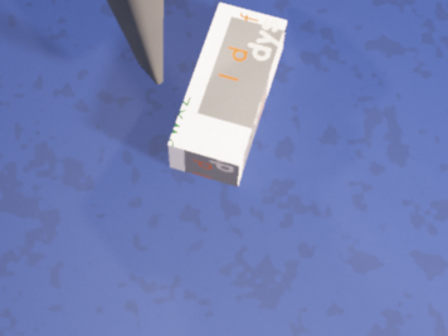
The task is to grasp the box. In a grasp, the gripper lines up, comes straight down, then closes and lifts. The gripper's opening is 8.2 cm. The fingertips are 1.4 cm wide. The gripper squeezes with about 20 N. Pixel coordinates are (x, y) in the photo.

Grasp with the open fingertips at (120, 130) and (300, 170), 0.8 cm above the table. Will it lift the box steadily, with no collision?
Yes.
